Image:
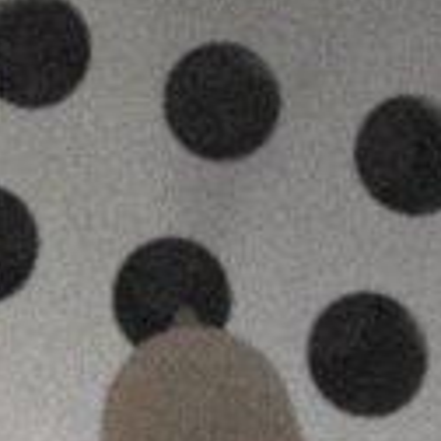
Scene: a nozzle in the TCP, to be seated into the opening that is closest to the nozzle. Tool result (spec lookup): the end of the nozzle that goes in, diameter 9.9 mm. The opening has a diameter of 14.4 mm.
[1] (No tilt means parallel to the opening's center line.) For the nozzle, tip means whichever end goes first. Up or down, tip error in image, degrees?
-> Up 4°

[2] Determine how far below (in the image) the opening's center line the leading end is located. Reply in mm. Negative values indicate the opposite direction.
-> 1.1

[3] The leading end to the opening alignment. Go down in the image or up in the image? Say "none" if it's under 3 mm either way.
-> none
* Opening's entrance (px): (171, 298)
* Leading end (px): (184, 315)
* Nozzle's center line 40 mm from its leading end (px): (195, 403)
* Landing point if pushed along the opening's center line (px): (183, 308)
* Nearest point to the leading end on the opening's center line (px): (172, 305)
